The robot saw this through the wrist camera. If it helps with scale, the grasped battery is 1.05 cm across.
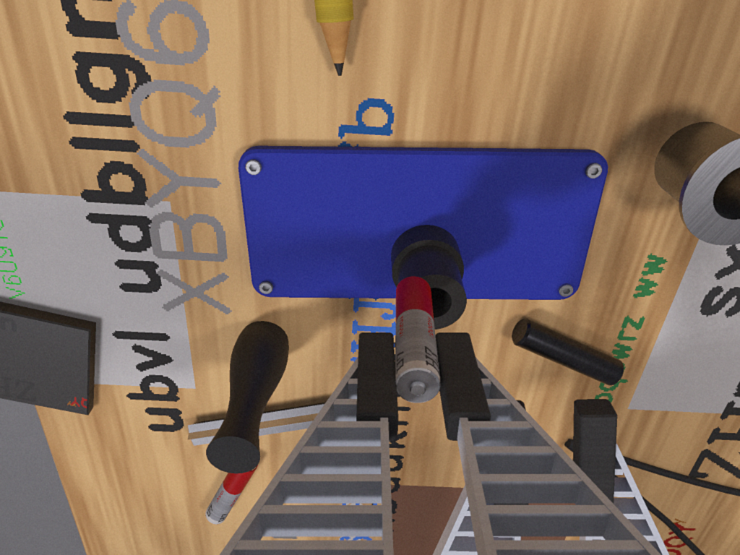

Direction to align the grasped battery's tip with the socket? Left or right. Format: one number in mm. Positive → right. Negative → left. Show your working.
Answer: Tip at (413, 291), socket at (433, 303)
Gap along the axis ≈ 2.2 mm
Pushed straight in, it lands at (412, 287)
Its miss has a component of 18.1 px left
Scale that way ≈ 3.25 px/mm
Offset = 18.1 / 3.25 = 5.6 mm
=> 5.6

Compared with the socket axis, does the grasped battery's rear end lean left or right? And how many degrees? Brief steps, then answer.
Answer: Tip at (413, 291)
30 mm back along its center line: (416, 350)
If it were straight, that would be at (421, 354)
The difference has a component of 4.6 px left
At about 3.94 px/mm, that's 4.6 / 3.94 = 1.2 mm
Its rear end leans asin(1.2 / 30) = 2° that way, so its tip points right
=> Left, 2 deg

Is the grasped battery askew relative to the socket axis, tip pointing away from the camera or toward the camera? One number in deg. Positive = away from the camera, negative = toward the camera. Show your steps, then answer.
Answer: Tip at (413, 291)
30 mm back along its center line: (416, 350)
If it were straight, that would be at (421, 354)
The difference has a component of 4.1 px toward the camera
At about 3.09 px/mm, that's 4.1 / 3.09 = 1.3 mm
Its rear end leans asin(1.3 / 30) = 2° that way, so its tip points away from the camera
=> 2

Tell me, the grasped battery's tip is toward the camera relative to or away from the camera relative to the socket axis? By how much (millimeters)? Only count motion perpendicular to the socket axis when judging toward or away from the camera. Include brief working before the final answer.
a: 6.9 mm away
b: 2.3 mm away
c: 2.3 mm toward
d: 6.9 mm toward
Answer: Tip at (413, 291), socket at (433, 303)
Gap along the axis ≈ 2.2 mm
Pushed straight in, it lands at (412, 287)
Its miss has a component of 18.8 px toward the camera
Scale that way ≈ 2.71 px/mm
Offset = 18.8 / 2.71 = 6.9 mm
=> d
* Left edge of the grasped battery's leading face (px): (396, 293)
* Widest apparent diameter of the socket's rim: 36 px
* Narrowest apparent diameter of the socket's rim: 30 px
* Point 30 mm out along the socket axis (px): (445, 366)
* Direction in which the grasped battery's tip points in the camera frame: [0.05, -0.48, 0.88]
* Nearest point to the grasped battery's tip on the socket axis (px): (434, 306)
